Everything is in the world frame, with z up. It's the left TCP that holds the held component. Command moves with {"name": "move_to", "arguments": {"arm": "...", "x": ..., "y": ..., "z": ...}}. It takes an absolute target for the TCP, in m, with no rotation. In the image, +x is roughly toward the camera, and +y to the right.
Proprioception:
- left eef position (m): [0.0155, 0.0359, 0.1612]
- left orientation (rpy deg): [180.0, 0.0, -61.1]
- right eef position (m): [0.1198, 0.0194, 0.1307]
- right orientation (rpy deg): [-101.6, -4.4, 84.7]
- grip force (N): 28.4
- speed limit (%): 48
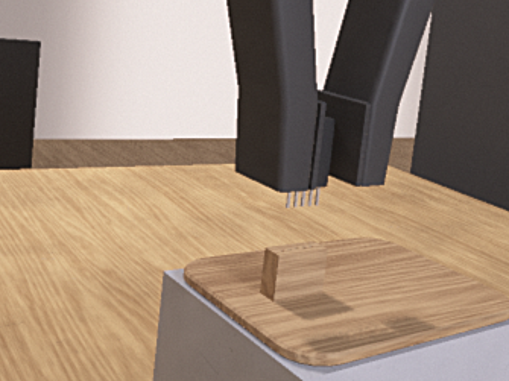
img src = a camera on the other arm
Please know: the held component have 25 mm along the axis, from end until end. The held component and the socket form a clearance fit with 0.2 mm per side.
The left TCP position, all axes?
[0.0155, 0.0359, 0.1612]
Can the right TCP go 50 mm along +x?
{"name": "move_to", "arguments": {"arm": "right", "x": 0.1698, "y": 0.0194, "z": 0.1307}}
